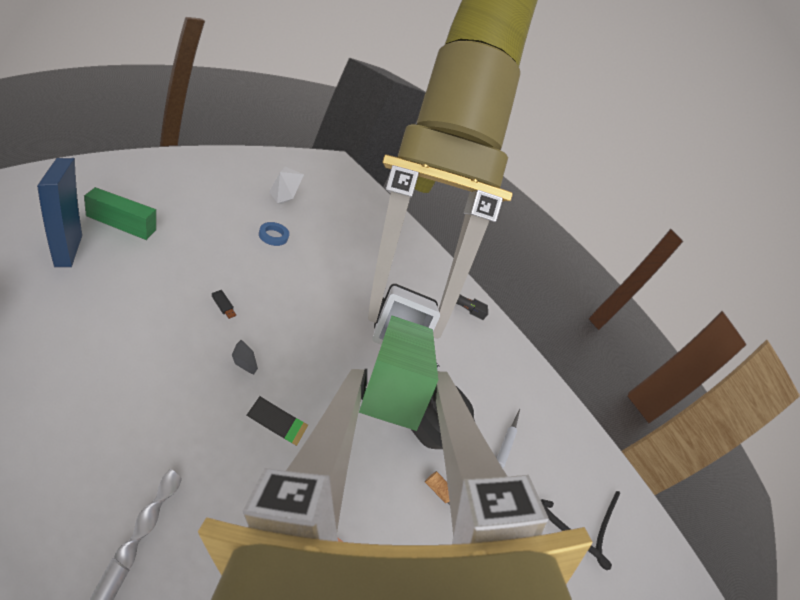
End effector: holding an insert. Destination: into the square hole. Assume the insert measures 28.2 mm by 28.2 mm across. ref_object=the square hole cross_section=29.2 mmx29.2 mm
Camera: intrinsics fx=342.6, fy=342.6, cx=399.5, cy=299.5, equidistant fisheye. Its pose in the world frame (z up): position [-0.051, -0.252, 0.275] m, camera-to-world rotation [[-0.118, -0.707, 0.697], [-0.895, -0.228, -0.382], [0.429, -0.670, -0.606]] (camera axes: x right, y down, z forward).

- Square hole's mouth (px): (405, 327)
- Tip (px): (405, 341)
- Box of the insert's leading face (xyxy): [378, 315, 432, 367]
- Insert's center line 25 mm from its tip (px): (403, 355)
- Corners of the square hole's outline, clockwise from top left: (394, 300), (433, 316), (417, 353), (378, 338)
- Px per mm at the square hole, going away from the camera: 1.4
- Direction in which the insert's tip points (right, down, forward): [0.06, -0.20, 0.98]
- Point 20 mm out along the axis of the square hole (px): (406, 336)
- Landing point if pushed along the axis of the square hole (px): (405, 335)
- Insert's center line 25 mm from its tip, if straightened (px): (405, 356)
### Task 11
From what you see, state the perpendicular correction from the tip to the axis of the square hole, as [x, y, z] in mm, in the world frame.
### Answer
[2.9, 1.2, 4.6]
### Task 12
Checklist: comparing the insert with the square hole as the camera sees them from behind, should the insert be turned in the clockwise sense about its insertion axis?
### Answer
Yes
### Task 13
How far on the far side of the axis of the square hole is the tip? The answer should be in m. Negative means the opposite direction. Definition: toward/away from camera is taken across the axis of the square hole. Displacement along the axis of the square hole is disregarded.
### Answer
0.006
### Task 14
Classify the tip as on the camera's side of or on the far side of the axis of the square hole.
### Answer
Far side
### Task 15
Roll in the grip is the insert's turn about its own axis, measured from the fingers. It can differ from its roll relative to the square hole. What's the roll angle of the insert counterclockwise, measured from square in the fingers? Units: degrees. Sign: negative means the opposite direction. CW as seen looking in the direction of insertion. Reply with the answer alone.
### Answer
-17.1
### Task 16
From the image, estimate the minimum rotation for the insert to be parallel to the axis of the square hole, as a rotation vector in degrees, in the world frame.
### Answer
[1, 0, 3]
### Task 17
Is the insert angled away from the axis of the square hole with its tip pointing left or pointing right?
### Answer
Right
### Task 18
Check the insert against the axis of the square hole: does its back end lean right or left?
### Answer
Left
